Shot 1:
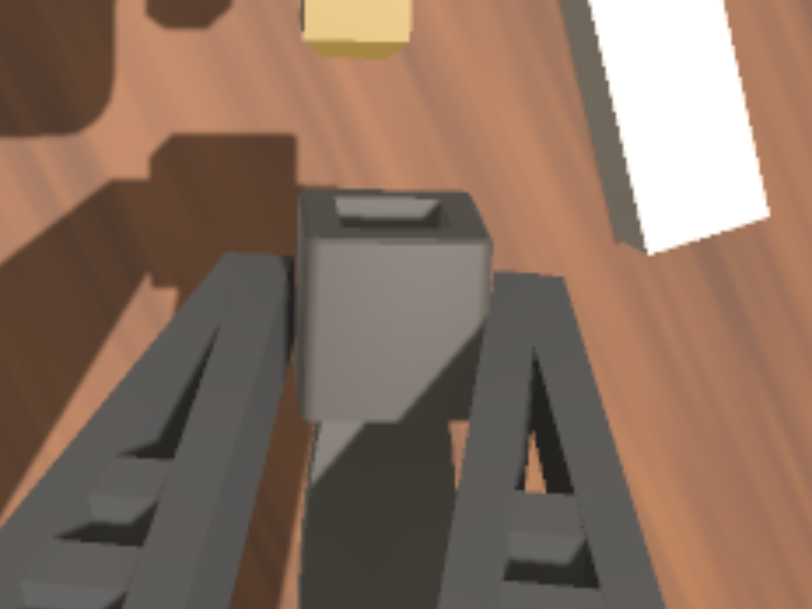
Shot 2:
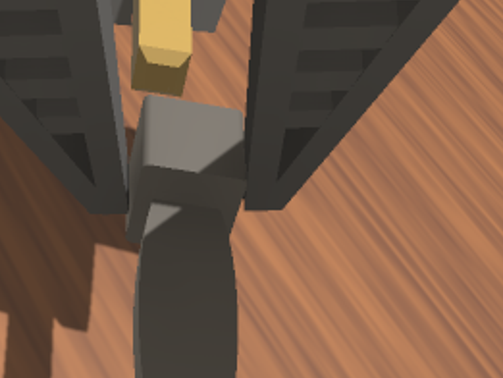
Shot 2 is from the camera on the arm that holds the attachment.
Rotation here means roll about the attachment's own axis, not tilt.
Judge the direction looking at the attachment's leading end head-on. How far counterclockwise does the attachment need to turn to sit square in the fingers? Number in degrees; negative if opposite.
-13

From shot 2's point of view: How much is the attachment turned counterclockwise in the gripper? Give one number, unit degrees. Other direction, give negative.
-13

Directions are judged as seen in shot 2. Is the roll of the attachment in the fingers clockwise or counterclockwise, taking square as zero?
Clockwise

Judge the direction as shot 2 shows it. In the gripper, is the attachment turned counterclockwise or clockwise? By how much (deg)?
13 degrees clockwise
